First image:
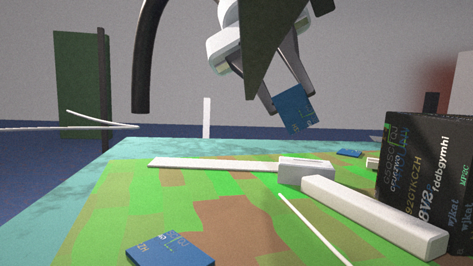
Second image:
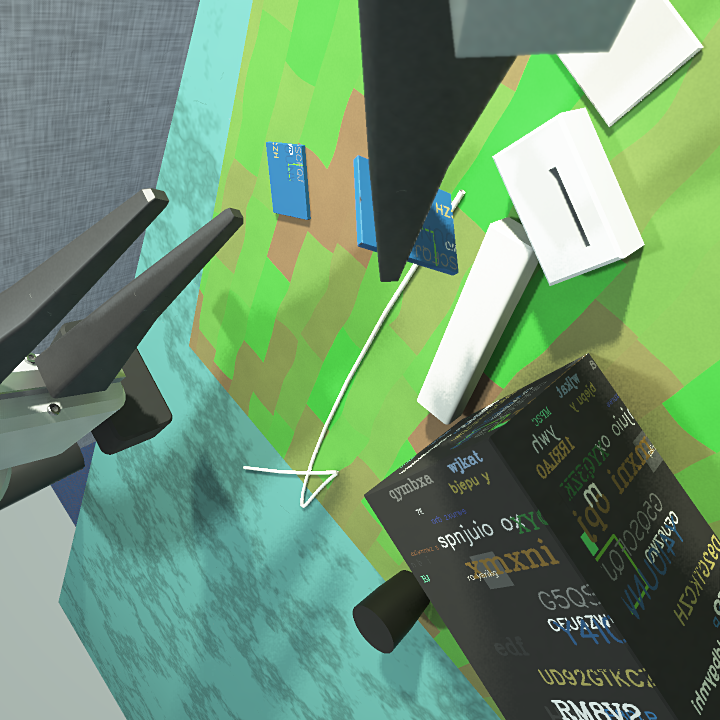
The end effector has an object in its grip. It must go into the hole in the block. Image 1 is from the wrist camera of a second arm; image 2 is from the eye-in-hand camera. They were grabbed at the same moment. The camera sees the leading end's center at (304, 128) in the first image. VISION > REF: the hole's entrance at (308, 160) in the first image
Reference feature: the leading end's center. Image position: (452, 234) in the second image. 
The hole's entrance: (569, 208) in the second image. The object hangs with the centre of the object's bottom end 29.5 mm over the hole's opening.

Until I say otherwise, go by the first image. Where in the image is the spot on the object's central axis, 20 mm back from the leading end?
(292, 104)

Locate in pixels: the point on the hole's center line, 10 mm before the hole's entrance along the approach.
(309, 149)

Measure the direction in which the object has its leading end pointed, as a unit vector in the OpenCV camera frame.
[0.46, 0.89, 0.07]

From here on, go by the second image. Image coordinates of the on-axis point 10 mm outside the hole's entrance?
(552, 215)

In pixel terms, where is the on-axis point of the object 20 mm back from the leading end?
(395, 213)

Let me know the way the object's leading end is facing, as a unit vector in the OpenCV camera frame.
[0.81, 0.14, 0.57]

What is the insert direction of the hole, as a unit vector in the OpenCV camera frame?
[0.68, -0.37, 0.63]

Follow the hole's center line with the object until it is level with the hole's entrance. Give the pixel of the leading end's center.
(508, 211)

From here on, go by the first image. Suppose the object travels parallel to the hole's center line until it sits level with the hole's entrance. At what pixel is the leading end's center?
(300, 166)

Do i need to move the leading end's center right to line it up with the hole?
Yes

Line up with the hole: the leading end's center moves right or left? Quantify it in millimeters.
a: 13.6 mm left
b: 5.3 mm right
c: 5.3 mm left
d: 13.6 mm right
b

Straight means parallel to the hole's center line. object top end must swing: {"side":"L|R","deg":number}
{"side":"R","deg":30}

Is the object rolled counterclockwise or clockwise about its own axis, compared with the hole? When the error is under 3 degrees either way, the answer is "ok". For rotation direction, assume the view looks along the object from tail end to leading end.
ok

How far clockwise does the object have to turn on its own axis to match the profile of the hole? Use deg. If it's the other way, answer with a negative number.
2

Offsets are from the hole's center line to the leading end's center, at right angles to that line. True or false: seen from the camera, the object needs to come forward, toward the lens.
False

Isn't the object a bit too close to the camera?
Yes

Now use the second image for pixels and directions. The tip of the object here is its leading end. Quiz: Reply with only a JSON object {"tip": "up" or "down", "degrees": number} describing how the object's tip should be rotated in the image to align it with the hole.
{"tip": "up", "degrees": 30}
